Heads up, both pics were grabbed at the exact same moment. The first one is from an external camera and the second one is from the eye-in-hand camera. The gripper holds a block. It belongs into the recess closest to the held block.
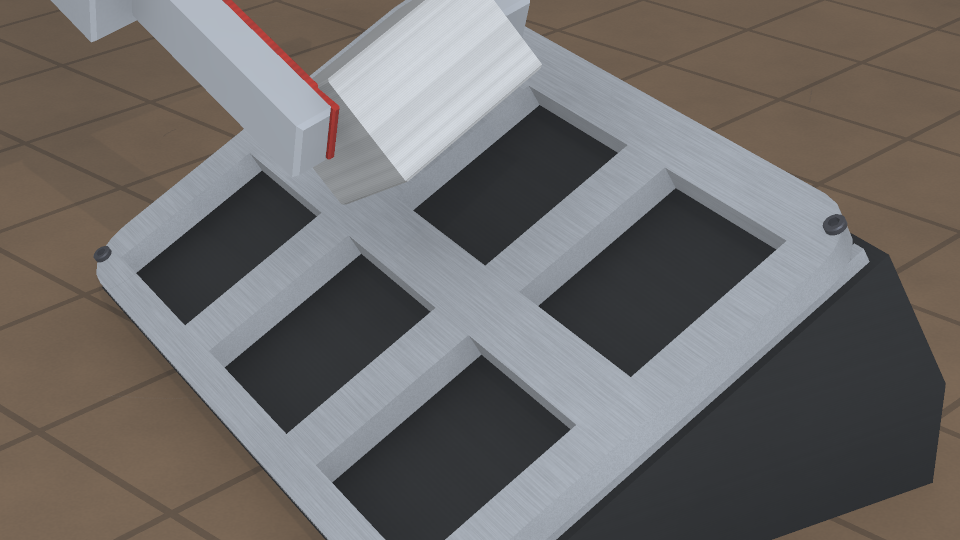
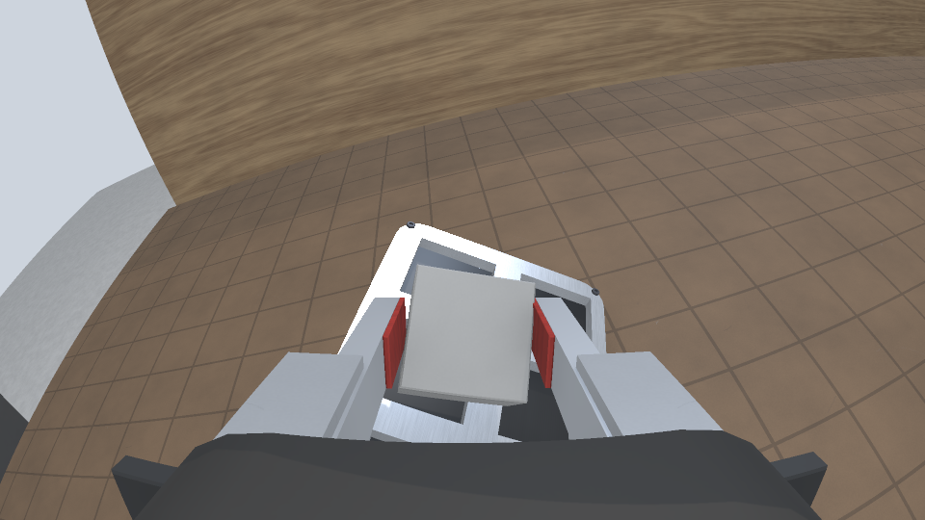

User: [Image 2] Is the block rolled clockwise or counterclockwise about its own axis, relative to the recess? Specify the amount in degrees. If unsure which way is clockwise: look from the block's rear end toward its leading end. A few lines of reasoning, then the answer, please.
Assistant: Across its leading end, its midline runs from (406, 338) to (509, 353)
Matched to the recess, that would run from (408, 329) to (508, 362)
So it's rolled about 11° counterclockwise
Answer: 11° counterclockwise

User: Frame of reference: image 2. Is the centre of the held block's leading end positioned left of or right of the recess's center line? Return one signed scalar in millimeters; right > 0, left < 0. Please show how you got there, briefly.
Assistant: Leading end at (458, 346), recess at (424, 365)
Gap along the axis ≈ 20.0 mm
Pushed straight in, it lands at (445, 372)
Its miss has a component of 22.6 px right
Scale that way ≈ 2.32 px/mm
Offset = 22.6 / 2.32 = 9.7 mm
Answer: 9.7

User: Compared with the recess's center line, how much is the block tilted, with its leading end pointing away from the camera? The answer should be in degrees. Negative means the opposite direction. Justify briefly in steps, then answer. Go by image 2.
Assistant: Leading end at (458, 346)
20 mm back along its center line: (467, 337)
If it were straight, that would be at (474, 315)
The difference has a component of 18.7 px toward the camera
At about 2.01 px/mm, that's 18.7 / 2.01 = 9.3 mm
Its rear end leans asin(9.3 / 20) = 28° that way, so its leading end points away from the camera
Answer: 28

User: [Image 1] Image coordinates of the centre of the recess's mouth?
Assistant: (507, 171)

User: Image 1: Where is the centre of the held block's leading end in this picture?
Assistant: (440, 138)

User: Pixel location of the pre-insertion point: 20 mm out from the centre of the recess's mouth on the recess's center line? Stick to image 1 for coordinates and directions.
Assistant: (472, 112)

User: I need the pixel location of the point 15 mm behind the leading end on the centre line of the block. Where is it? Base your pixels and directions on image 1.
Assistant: (401, 87)

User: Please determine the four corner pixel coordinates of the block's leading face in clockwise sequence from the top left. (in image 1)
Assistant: (345, 204), (469, 100), (540, 68), (407, 181)

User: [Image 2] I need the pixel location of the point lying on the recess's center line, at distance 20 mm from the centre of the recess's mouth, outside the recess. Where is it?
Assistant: (435, 338)

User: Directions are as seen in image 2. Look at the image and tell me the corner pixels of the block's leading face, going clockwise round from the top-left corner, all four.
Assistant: (413, 288), (513, 303), (505, 404), (399, 391)

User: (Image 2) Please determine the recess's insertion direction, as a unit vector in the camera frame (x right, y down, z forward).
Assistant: [-0.29, 0.71, 0.64]

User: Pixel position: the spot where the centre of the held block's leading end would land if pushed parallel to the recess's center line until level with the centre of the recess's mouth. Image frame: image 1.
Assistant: (477, 197)

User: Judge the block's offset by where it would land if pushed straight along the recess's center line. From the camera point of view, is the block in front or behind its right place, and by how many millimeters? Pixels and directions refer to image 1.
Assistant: In front, 2.6 mm

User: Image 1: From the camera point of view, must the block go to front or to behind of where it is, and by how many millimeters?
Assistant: To behind, 2.6 mm

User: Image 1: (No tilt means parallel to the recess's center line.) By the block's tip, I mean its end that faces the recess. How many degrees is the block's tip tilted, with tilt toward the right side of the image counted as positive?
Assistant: 6°
